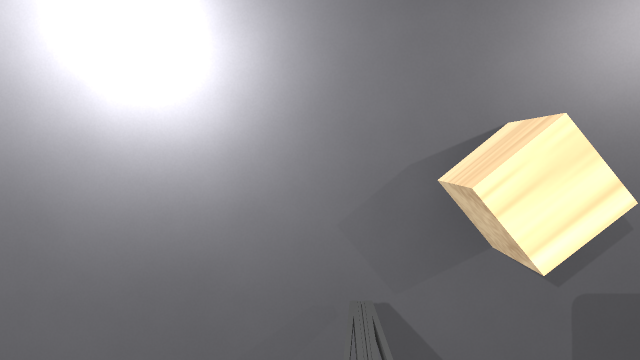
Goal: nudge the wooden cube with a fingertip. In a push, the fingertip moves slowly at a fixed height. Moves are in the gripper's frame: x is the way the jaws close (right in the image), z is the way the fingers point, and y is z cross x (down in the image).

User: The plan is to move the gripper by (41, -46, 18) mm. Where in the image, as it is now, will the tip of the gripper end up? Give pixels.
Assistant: (488, 151)

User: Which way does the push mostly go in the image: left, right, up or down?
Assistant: up

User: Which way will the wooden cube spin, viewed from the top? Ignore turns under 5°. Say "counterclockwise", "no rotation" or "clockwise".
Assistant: clockwise
